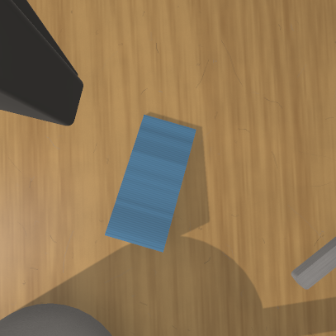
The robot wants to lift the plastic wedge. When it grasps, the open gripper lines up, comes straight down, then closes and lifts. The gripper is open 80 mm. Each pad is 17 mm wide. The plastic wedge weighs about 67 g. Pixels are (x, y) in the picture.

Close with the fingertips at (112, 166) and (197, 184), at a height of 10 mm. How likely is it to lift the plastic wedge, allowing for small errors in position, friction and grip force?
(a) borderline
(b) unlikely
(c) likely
a
